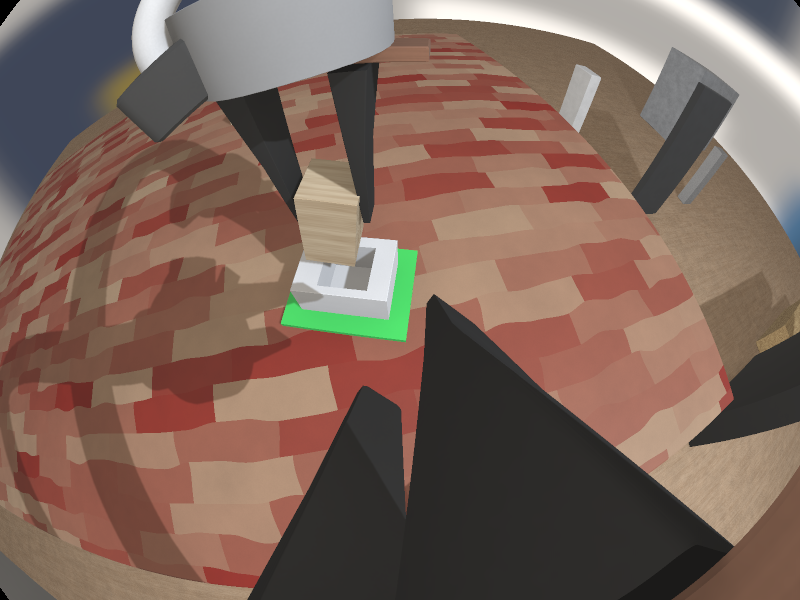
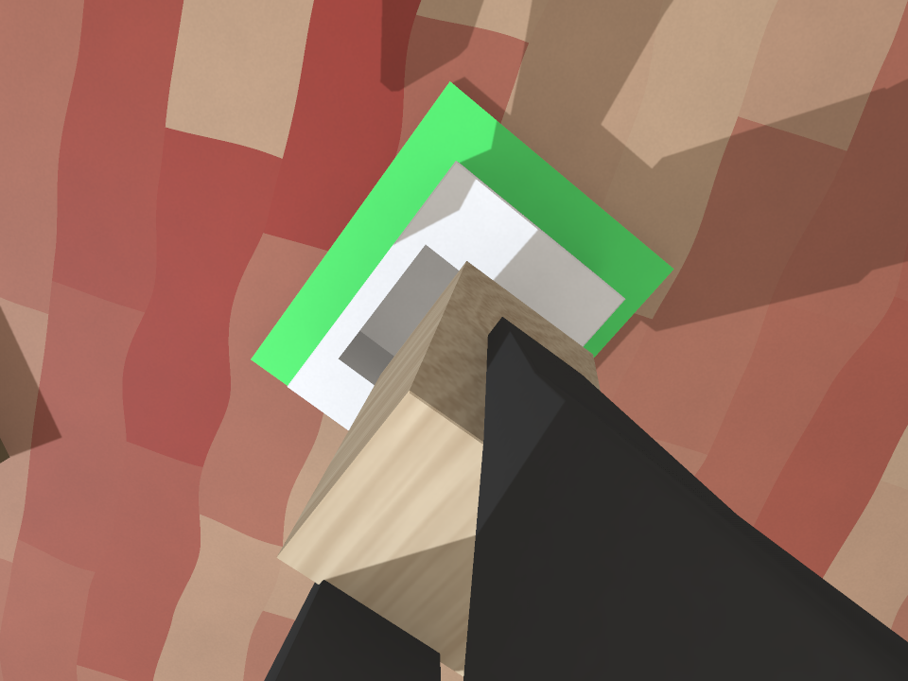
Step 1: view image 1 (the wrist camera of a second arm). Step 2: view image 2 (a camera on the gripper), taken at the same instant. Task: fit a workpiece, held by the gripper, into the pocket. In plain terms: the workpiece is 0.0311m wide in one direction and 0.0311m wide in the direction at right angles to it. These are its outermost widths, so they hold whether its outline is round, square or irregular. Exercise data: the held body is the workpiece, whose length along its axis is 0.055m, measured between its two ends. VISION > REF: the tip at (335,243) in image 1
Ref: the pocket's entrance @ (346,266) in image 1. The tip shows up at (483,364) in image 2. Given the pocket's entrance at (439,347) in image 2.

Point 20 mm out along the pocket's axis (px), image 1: (341,248)
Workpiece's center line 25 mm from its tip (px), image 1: (334,217)
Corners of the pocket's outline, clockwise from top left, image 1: (329,244), (376,248), (366,290), (316,285)
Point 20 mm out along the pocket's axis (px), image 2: (433,376)
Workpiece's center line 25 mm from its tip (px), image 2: (470,426)
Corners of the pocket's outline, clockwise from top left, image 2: (425,244), (543,336), (452,442), (338,358)
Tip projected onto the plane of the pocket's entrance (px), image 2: (482,343)
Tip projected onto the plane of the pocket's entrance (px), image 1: (339,256)
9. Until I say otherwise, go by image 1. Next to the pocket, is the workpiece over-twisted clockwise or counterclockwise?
counterclockwise
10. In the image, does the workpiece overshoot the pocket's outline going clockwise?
No.
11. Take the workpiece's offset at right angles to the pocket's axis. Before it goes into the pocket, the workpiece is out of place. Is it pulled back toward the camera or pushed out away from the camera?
Pushed out
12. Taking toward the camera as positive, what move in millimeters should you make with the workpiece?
9.5 mm
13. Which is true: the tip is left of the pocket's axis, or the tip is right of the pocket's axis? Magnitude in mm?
3.0 mm left
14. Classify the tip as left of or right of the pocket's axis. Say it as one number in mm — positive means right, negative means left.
-3.0
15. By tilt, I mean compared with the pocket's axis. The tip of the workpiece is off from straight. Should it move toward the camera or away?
toward
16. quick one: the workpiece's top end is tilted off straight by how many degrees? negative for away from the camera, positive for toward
+4°
